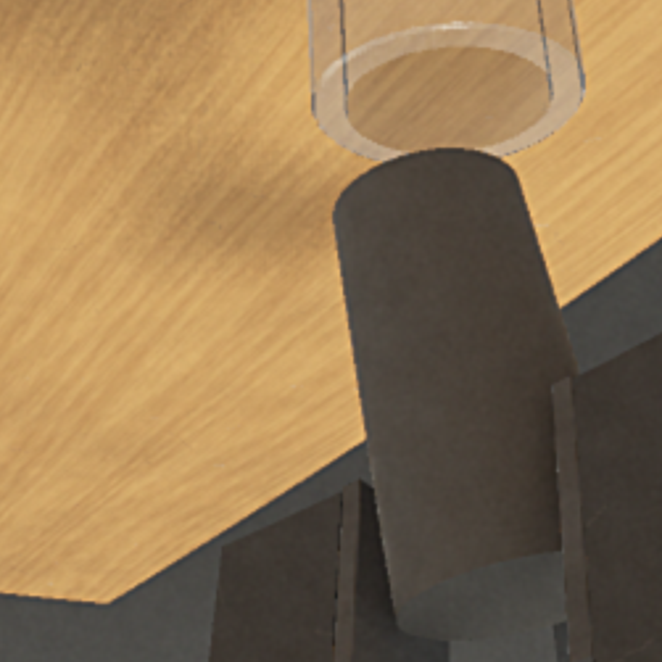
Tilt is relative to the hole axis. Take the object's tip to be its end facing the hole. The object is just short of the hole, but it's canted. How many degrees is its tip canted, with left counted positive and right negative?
+7°

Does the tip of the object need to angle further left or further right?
Further right

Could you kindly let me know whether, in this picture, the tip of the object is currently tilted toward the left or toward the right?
The tip is tilted toward the left.

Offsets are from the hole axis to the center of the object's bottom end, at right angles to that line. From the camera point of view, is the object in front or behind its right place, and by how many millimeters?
Behind, 1.8 mm

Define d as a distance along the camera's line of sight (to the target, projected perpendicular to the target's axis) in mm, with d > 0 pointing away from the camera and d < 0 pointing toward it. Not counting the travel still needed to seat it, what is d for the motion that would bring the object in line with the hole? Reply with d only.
-1.8

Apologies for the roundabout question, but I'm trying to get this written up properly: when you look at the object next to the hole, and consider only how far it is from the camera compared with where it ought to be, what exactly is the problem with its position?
It's too far from the camera

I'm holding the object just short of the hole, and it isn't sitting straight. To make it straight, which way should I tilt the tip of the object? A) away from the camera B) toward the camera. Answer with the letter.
B

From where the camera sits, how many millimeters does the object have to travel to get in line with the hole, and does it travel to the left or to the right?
2.9 mm, to the right

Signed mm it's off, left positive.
2.9 mm
